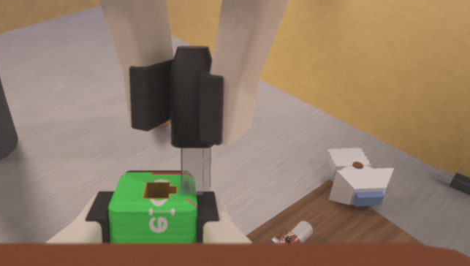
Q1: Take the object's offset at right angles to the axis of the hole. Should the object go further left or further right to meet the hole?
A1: left

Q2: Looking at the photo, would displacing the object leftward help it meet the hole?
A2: Yes

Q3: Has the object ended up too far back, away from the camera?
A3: Yes

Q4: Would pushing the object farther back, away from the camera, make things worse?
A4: Yes

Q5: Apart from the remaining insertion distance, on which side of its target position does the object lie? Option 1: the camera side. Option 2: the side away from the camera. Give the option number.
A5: 2
